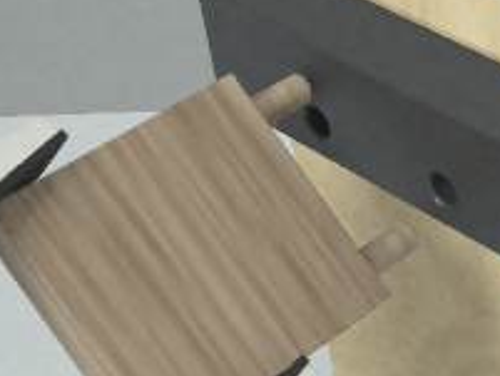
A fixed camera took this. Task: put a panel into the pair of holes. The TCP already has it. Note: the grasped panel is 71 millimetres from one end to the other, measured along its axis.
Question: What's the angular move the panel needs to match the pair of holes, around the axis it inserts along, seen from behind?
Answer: 41 degrees counterclockwise
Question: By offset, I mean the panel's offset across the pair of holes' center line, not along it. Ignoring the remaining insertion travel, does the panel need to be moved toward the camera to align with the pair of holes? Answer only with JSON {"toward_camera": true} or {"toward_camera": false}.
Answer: {"toward_camera": true}
